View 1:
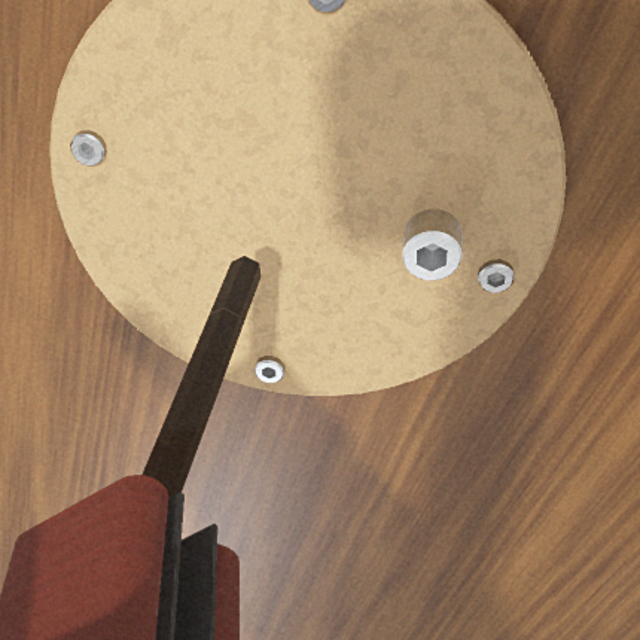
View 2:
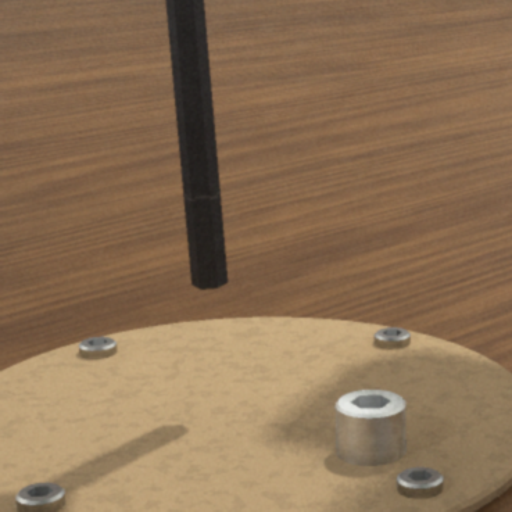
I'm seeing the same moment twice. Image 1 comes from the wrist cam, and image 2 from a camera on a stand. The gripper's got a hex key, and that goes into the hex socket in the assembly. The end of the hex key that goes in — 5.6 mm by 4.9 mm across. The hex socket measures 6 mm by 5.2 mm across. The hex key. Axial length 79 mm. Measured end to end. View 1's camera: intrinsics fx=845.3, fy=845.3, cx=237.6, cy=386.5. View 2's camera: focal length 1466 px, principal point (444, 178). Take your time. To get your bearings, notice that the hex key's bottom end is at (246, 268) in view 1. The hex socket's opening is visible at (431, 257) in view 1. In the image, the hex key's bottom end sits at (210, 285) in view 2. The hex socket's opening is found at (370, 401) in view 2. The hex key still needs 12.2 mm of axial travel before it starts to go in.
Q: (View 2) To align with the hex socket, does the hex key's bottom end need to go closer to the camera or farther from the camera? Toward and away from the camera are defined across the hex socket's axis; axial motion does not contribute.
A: closer
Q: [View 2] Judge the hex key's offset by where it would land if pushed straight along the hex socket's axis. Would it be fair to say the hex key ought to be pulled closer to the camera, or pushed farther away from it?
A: pulled
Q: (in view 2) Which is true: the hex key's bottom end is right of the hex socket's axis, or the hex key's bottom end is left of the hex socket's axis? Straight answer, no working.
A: left
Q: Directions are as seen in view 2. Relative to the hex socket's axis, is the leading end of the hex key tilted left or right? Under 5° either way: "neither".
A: neither
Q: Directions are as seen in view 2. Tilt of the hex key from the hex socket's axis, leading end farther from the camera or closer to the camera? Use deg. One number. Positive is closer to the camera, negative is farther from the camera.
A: 1
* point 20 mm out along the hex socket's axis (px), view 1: (428, 328)
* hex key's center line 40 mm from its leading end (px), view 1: (179, 438)
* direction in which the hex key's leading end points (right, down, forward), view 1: [0.23, -0.67, 0.70]
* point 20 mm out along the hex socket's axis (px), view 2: (369, 269)
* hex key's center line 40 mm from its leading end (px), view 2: (187, 27)
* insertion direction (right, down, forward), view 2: [0.00, 0.97, 0.23]
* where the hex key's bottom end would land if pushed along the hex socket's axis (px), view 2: (212, 359)
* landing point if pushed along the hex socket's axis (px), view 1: (259, 229)
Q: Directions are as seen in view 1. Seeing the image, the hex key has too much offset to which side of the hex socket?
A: The left
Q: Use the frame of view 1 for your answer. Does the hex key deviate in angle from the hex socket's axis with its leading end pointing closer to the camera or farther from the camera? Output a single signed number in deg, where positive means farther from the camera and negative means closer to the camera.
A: -1
